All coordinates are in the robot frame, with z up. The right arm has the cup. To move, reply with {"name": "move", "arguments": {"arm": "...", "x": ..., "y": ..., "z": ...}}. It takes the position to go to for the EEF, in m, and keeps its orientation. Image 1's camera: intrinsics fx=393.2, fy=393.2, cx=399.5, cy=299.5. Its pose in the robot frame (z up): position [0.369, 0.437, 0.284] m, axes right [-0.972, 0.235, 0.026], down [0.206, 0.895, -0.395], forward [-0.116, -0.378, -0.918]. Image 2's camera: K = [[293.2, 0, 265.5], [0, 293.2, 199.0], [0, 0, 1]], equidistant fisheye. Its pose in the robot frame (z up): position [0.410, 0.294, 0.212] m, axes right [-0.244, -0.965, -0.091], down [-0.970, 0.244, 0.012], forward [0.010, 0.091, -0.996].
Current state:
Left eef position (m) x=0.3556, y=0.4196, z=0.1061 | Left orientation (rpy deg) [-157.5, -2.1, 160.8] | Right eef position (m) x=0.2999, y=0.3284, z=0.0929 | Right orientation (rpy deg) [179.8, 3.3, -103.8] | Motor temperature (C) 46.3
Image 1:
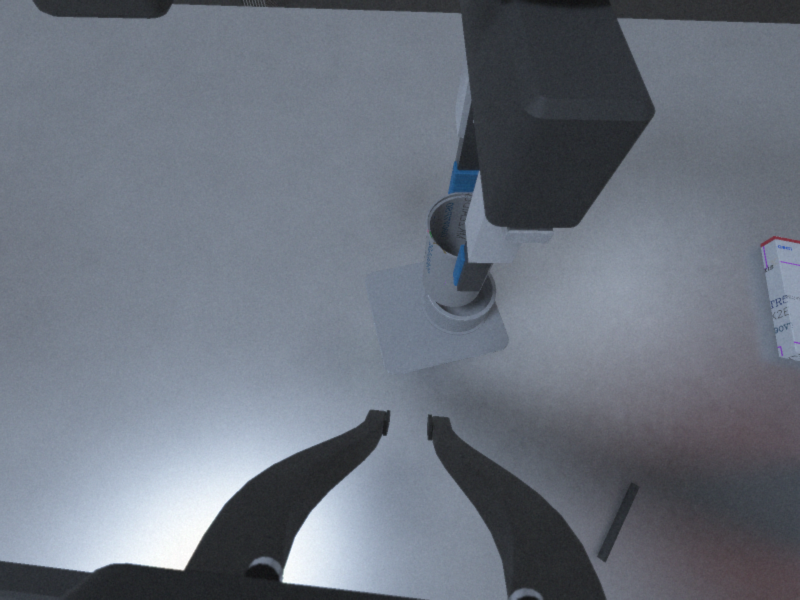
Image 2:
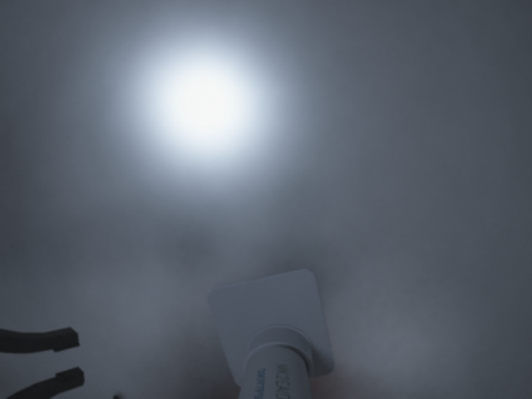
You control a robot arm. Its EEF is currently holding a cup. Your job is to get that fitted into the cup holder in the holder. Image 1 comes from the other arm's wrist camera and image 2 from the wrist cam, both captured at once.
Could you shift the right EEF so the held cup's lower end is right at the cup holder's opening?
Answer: {"name": "move", "arguments": {"arm": "right", "x": 0.2910, "y": 0.3297, "z": 0.0804}}

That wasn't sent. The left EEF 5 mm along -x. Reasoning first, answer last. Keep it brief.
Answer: Now at x=0.3556, y=0.4196, z=0.1061
Move by x=-0.0050, y=0.0000, z=0.0000
x: 0.3556 - 0.0050 = 0.3506
y: 0.4196 + 0.0000 = 0.4196
z: 0.1061 + 0.0000 = 0.1061
Answer: {"name": "move", "arguments": {"arm": "left", "x": 0.3506, "y": 0.4196, "z": 0.1061}}
